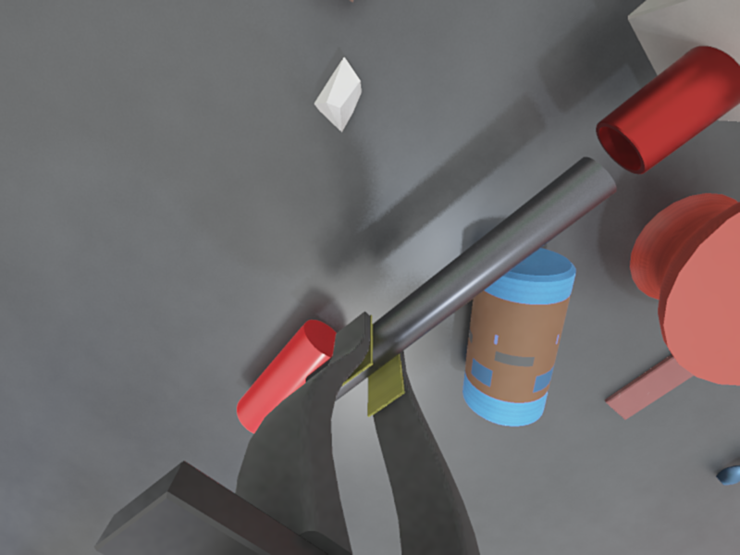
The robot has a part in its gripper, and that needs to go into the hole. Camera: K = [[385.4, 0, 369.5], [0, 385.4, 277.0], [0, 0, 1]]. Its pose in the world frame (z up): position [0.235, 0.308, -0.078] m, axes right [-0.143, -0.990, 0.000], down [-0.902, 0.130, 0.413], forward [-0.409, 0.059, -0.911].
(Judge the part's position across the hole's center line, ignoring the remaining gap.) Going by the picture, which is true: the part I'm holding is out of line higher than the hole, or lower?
lower

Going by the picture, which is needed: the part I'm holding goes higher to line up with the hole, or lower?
higher
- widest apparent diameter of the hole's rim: 56 px
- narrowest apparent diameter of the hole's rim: 22 px
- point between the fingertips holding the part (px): (370, 339)
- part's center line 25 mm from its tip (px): (536, 222)
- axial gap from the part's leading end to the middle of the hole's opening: 9.2 mm

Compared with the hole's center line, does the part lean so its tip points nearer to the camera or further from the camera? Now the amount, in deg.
further, 1.4°

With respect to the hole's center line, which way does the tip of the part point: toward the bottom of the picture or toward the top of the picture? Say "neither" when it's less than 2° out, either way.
neither

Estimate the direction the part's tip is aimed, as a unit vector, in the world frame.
[0.56, -0.83, -0.03]
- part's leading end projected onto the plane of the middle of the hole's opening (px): (623, 156)
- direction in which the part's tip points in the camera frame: [0.74, -0.62, -0.25]

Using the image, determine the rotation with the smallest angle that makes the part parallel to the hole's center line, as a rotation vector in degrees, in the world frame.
[-1, -1, 0]

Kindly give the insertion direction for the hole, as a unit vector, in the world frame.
[0.56, -0.83, 0.00]
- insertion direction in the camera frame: [0.74, -0.61, -0.28]
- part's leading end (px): (598, 174)
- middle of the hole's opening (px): (619, 148)
